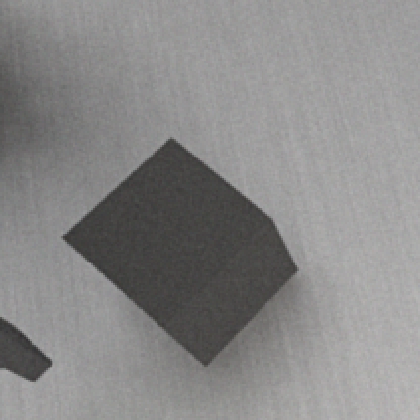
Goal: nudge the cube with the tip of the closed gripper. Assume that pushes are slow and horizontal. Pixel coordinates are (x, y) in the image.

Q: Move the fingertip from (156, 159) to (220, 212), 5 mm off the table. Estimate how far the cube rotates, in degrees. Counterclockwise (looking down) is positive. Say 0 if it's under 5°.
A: -30
